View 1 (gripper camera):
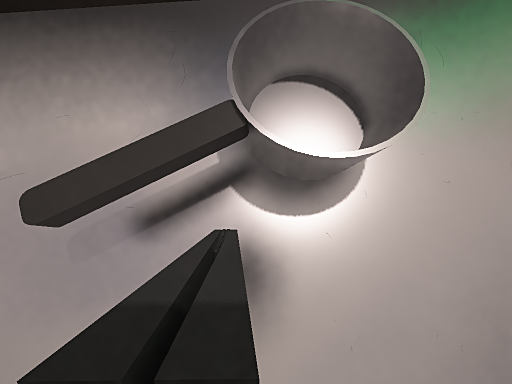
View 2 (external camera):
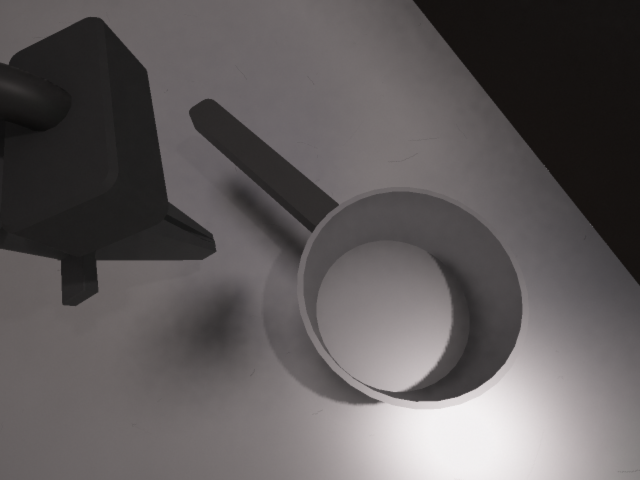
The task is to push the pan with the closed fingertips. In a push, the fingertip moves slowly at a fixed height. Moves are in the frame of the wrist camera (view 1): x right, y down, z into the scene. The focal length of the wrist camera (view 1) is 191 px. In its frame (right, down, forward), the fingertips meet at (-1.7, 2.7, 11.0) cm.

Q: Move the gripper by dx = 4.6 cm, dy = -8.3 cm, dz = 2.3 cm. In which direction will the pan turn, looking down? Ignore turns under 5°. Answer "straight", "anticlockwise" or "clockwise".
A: straight

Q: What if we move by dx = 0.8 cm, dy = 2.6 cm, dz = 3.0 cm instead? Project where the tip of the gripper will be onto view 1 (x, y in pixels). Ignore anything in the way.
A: (244, 264)

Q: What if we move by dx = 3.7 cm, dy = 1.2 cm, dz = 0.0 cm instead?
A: (290, 258)
